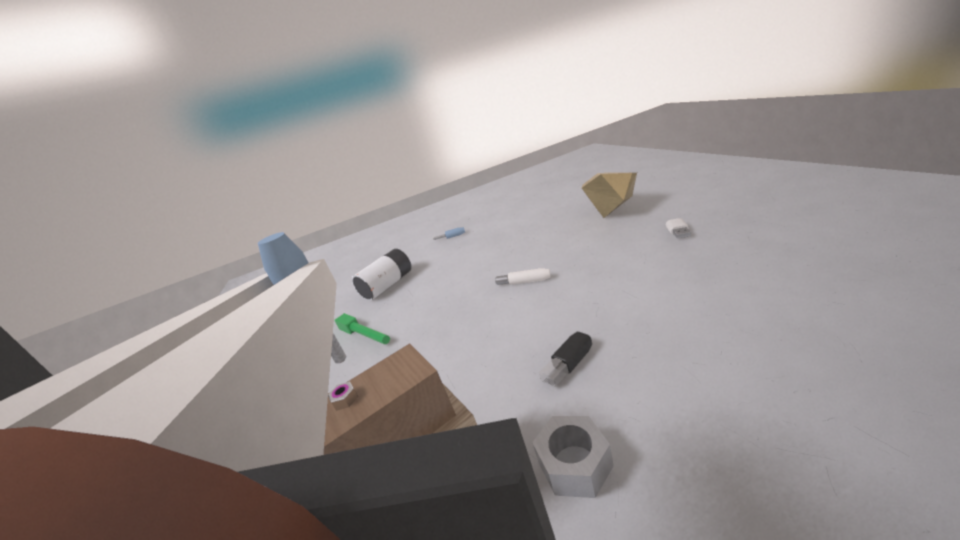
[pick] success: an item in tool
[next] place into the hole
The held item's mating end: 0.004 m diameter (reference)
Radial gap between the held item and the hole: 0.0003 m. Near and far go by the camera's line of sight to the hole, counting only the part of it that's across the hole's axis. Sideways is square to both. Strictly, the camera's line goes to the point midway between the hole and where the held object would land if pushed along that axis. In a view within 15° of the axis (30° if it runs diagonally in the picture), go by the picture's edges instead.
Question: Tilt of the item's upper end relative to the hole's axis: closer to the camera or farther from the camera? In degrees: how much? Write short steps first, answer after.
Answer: Tip at [341, 360]
30 mm back along its center line: [296, 282]
If it were straight, that would be at [296, 282]
The difference has a component of 0.0 px farther from the camera
At about 1.11 px/mm, that's 0.0 / 1.11 = 0.0 mm
Its upper end leans asin(0.0 / 30) = 0° that way
Answer: 0°

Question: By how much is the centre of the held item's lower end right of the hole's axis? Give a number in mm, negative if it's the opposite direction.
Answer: 5.4

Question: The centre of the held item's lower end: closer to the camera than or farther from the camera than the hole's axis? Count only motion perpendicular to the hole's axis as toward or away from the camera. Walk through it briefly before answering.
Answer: Tip at [341, 360], hole at [340, 390]
Gap along the axis ≈ 25.7 mm
Pushed straight in, it lands at [372, 414]
Its miss has a component of 37.2 px closer to the camera
Scale that way ≈ 1.58 px/mm
Offset = 37.2 / 1.58 = 23.5 mm
Answer: closer
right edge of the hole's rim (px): [345, 387]
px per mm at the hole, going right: 2.8
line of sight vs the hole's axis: 56°
